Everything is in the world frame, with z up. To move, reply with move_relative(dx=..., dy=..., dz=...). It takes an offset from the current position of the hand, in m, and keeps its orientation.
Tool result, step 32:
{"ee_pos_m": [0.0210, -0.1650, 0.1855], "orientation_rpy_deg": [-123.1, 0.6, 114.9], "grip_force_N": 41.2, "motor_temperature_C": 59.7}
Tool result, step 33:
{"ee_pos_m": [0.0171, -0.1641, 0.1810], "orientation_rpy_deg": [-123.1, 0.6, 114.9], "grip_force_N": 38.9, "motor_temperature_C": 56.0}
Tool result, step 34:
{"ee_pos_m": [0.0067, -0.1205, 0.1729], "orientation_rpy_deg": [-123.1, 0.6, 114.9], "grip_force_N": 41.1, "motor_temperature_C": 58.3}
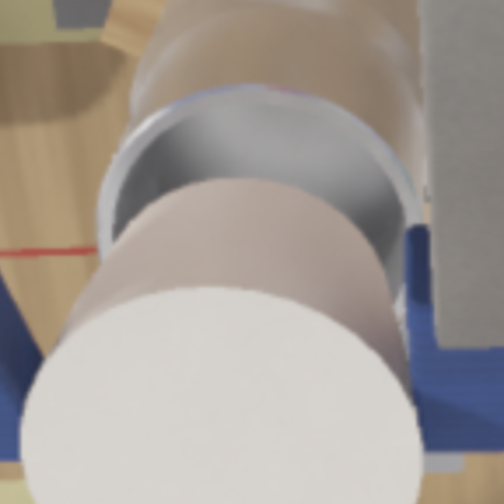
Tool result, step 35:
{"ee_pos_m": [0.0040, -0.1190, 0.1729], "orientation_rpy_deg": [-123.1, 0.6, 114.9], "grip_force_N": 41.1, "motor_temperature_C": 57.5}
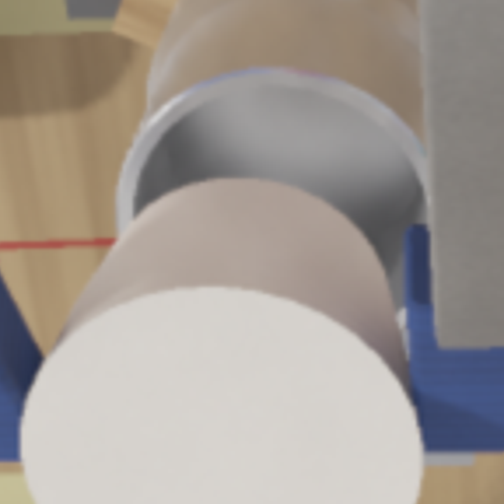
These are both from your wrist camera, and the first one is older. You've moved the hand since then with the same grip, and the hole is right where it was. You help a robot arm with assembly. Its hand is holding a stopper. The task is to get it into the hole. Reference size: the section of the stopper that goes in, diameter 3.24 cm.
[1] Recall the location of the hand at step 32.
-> [0.0210, -0.1650, 0.1855]

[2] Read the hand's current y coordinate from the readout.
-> -0.1190
